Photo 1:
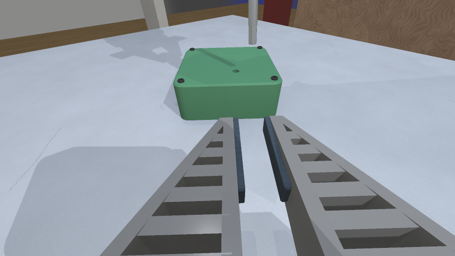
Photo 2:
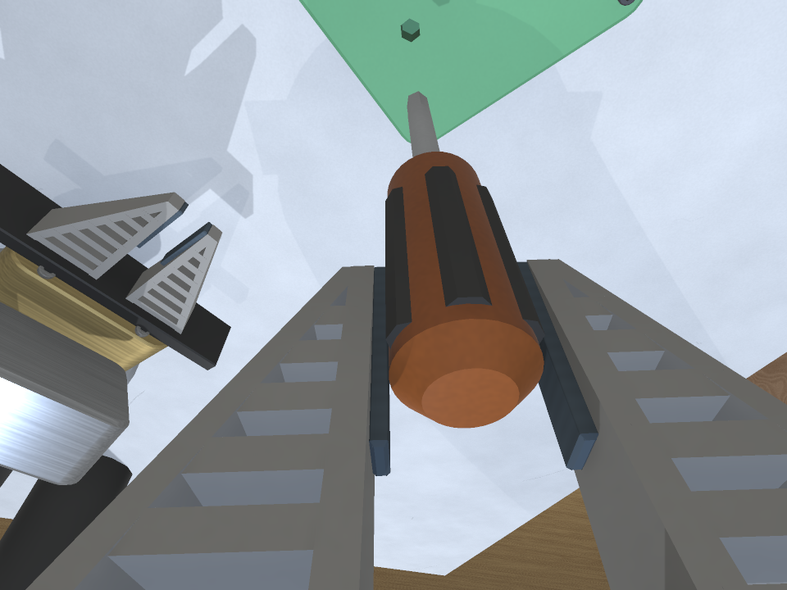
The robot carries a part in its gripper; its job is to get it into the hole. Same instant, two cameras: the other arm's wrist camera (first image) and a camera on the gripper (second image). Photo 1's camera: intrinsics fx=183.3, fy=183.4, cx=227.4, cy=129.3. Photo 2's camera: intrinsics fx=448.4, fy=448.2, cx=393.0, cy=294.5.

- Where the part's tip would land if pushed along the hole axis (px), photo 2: (418,73)
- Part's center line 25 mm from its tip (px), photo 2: (423,140)
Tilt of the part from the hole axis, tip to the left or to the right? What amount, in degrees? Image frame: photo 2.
Left, 4°
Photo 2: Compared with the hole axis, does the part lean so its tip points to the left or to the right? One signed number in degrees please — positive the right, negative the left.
-4
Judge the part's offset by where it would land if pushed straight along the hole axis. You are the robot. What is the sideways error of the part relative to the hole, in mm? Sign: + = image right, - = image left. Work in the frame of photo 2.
+2.7 mm
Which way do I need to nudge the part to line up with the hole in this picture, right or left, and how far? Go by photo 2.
Left, 2.7 mm
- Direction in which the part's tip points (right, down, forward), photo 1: [0.06, 0.82, 0.57]
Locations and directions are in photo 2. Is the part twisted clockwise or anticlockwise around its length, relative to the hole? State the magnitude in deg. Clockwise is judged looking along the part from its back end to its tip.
Clockwise, 13°
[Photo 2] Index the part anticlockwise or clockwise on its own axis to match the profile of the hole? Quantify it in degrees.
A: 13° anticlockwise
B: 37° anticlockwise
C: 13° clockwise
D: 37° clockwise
A
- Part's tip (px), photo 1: (252,43)
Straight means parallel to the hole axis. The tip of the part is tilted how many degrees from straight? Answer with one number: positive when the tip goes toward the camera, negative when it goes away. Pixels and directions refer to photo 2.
-6°
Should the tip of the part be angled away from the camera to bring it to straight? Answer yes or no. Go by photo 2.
no
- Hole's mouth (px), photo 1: (235,71)
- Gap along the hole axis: 18.8 mm
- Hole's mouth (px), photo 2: (410,30)
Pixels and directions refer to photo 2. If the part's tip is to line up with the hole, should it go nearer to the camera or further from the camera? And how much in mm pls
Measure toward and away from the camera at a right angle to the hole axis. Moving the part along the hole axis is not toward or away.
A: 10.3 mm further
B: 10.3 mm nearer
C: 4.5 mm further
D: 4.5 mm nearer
B
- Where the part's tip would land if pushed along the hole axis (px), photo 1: (250,73)
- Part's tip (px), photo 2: (416,101)
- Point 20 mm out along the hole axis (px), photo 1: (236,40)
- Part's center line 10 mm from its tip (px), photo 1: (252,25)
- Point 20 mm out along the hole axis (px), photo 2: (407,57)
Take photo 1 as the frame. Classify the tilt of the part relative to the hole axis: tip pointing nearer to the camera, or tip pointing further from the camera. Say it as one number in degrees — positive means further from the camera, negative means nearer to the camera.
-6
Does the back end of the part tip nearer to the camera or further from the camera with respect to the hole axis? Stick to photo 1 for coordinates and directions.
Further
